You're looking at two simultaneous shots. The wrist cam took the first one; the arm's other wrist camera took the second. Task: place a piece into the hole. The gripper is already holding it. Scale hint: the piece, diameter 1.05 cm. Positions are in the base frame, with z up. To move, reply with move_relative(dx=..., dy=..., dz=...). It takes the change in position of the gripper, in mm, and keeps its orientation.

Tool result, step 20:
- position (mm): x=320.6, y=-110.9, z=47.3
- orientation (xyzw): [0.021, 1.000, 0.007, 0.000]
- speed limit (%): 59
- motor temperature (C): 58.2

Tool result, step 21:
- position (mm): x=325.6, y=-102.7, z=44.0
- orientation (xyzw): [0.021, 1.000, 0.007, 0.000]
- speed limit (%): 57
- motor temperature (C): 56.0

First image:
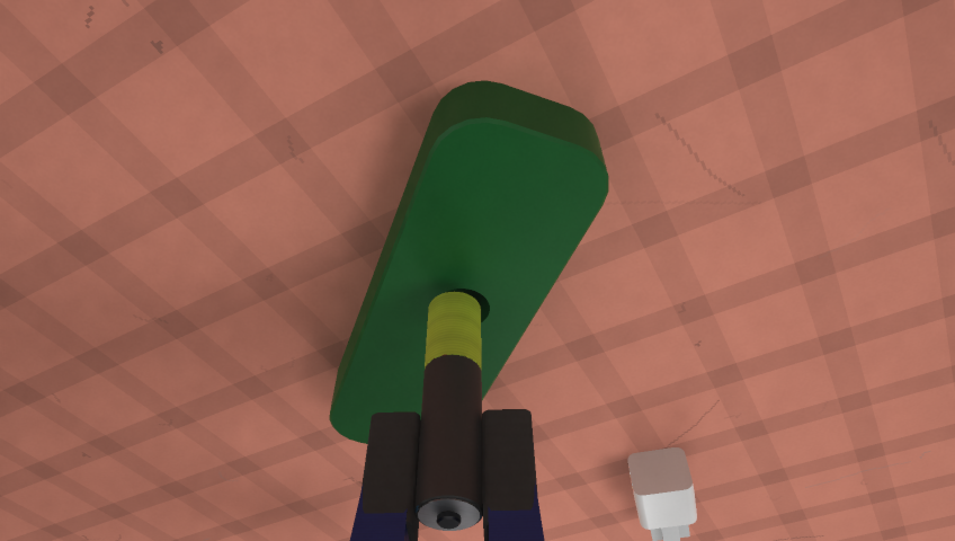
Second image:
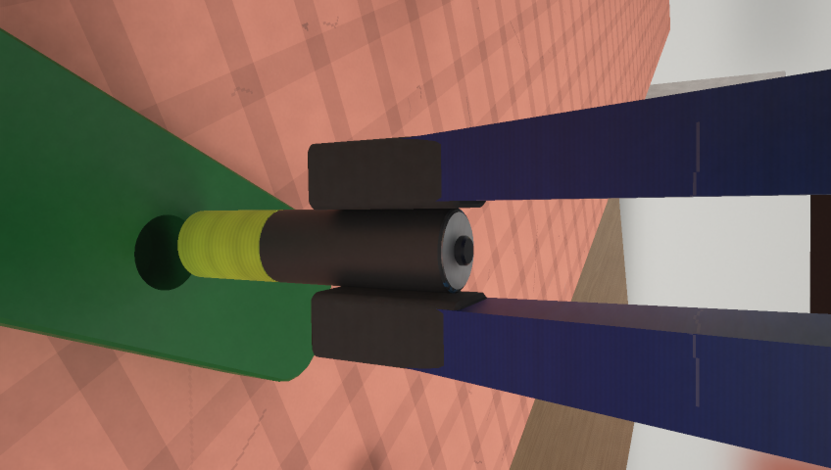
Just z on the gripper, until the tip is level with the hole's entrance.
move_relative(dx=0.0, dy=0.0, dz=-3.7)

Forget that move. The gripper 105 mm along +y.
move_relative(dx=0.0, dy=105.0, dz=0.0)

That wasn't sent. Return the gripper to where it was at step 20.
move_relative(dx=-5.0, dy=-8.2, dz=3.3)
